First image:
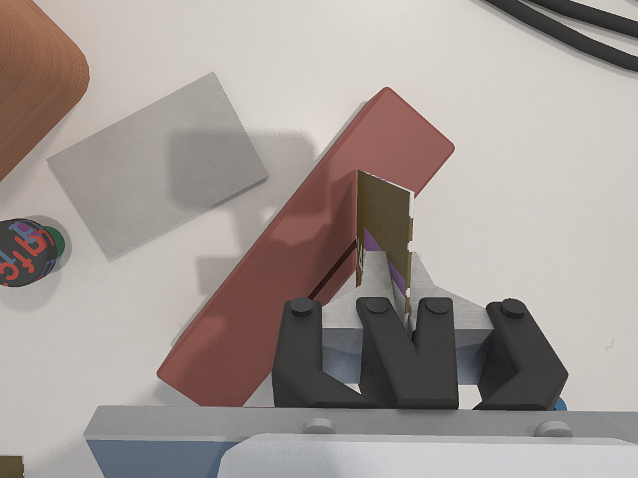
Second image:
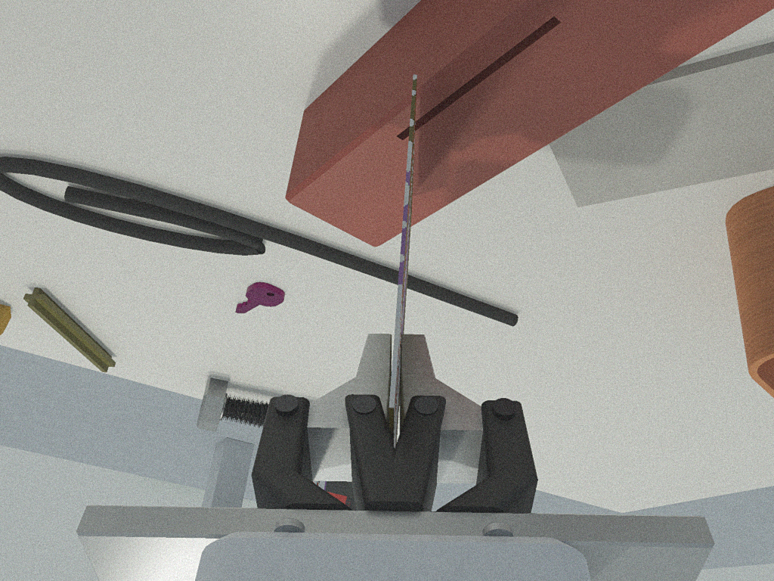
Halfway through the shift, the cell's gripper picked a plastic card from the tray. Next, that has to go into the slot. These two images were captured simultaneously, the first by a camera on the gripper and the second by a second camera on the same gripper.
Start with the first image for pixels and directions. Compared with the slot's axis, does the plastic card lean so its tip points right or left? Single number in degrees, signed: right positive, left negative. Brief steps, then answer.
Tip at [357, 236]
50 mm back along its center line: [377, 272]
If it were straight, that would be at [384, 264]
The difference has a component of 6.0 px left
At about 3.4 px/mm, that's 6.0 / 3.4 = 1.8 mm
Its rear end leans asin(1.8 / 50) = 2° that way, so its tip points right
Answer: +2
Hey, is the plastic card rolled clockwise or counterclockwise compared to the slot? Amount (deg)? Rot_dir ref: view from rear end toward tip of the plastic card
39° counterclockwise
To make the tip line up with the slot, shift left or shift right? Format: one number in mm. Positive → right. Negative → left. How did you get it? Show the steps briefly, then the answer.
Tip at [357, 236], slot at [323, 282]
Gap along the axis ≈ 5.5 mm
Pushed straight in, it lands at [355, 234]
Its miss has a component of 31.6 px right
Scale that way ≈ 2.36 px/mm
Offset = 31.6 / 2.36 = 13.4 mm
Answer: -13.4
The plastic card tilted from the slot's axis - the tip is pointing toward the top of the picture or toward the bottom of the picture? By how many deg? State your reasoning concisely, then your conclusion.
Tip at [357, 236]
50 mm back along its center line: [377, 272]
If it were straight, that would be at [384, 264]
The difference has a component of 7.7 px toward the bottom of the picture
At about 3.35 px/mm, that's 7.7 / 3.35 = 2.3 mm
Its rear end leans asin(2.3 / 50) = 3° that way, so its tip points toward the top of the picture
Answer: 3° up
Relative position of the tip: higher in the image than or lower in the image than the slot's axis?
higher
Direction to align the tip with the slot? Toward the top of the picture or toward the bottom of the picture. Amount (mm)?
20.4 mm down
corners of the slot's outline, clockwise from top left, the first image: [363, 230], [367, 233], [285, 333], [280, 329]
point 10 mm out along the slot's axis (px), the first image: [325, 288]
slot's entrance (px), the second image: [469, 85]
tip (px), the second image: [412, 152]
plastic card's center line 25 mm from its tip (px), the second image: [407, 225]
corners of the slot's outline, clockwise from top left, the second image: [396, 136], [554, 16], [561, 22], [402, 140]
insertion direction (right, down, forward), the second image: [0.10, -0.87, 0.49]
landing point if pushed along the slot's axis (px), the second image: [414, 136]
